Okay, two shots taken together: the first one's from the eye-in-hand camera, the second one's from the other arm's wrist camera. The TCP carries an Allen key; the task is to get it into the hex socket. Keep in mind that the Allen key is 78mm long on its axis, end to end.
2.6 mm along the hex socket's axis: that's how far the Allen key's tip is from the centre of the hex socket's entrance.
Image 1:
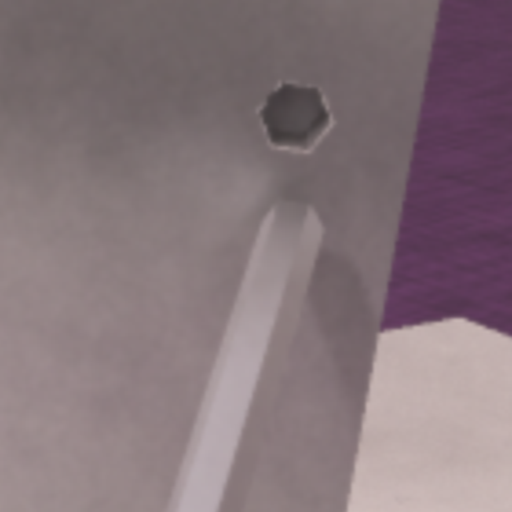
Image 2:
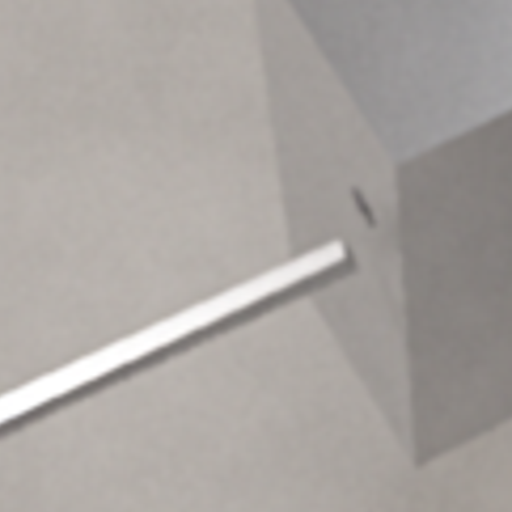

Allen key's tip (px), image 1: [293, 223]
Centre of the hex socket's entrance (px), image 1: [295, 117]
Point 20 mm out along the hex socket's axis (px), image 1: [318, 186]
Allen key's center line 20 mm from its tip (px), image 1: [244, 384]
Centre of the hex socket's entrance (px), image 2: [363, 208]
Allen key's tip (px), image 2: [350, 255]
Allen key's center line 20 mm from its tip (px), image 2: [191, 330]
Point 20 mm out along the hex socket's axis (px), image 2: [201, 287]
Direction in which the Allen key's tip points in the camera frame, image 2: [0.90, -0.41, -0.13]
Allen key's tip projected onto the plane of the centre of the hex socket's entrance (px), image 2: [370, 245]
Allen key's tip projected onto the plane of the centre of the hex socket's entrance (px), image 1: [291, 213]
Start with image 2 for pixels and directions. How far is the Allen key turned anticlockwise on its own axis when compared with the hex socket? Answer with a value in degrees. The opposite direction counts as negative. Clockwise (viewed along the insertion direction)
6.1
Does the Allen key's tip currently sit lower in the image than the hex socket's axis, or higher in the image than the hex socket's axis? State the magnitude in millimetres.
4 mm lower
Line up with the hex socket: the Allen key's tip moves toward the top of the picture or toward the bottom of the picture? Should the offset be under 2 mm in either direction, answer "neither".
Up
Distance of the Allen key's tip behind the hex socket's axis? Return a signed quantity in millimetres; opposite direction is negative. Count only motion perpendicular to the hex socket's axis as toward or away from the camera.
6
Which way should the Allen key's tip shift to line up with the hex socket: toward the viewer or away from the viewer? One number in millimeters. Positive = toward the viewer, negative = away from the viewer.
6
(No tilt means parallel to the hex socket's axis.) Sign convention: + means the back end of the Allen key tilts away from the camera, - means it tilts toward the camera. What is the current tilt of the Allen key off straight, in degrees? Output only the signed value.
+20.4
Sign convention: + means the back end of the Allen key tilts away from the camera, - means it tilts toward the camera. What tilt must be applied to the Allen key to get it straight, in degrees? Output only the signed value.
-20.4
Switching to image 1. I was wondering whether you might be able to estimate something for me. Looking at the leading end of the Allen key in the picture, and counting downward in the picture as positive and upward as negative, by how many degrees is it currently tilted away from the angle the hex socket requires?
-15.5°
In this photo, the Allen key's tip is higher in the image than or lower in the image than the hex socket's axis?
Lower
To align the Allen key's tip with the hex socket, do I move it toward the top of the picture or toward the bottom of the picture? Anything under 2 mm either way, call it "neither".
Up
